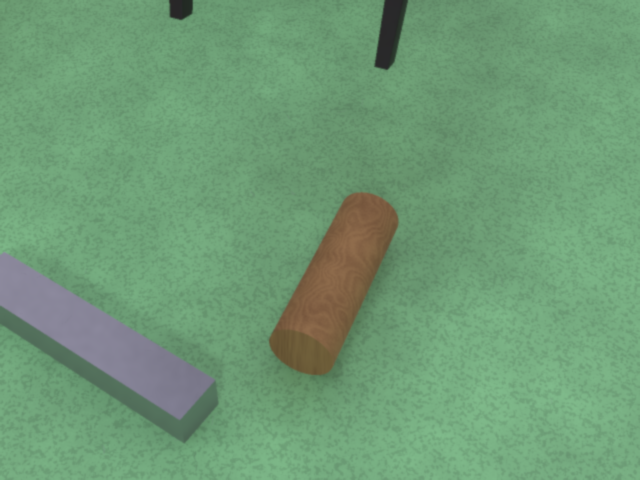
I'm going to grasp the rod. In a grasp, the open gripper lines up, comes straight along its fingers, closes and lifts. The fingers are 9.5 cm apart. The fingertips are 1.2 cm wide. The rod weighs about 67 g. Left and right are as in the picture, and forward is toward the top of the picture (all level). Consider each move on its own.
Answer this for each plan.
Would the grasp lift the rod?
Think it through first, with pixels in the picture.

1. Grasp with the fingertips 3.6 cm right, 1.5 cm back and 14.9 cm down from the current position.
Open fingertips: [269, 249] and [424, 296]
Their height above the table: 0.9 cm
Way in: clear.
The fingers overlap it by 2.9 cm from their tips.
Width at the pads: 3.6 cm
Once gripped, the pads press on it head-on.
Weight: about 67 g
Center of mass: [337, 279]
The pads can hold that.
Answer: Yes

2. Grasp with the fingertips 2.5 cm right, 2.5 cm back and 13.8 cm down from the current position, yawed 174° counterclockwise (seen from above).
Open fingertips: [253, 243] and [405, 303]
Their height above the table: 2.1 cm
Way in: clear.
The fingers overlap it by 1.8 cm from their tips.
Width at the pads: 3.5 cm
Once gripped, the pads press on it about 5° from head-on.
Weight: about 67 g
Center of mass: [337, 279]
The pads can hold that.
Answer: Yes

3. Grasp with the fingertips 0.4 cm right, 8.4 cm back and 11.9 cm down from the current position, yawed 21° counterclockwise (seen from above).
Open fingertips: [191, 338] and [382, 340]
Their height above the table: 4.0 cm
Way in: clear.
Between the pads: nothing. They close 0.3 cm short of it.
Answer: No

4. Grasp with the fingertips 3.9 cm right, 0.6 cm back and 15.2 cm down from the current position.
Open fingertips: [274, 243] and [427, 288]
Their height above the table: 0.6 cm
Way in: clear.
The fingers overlap it by 3.3 cm from their tips.
Width at the pads: 3.5 cm
Once gripped, the pads press on it head-on.
Weight: about 67 g
Center of mass: [337, 279]
The pads can hold that.
Answer: Yes

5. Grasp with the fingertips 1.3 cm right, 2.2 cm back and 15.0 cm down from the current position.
Open fingertips: [230, 259] and [384, 307]
Their height above the table: 0.8 cm
Way in: clear.
The fingers overlap it by 3.1 cm from their tips.
Width at the pads: 3.5 cm
Once gripped, the pads press on it head-on.
Weight: about 67 g
Center of mass: [337, 279]
The pads can hold that.
Answer: Yes
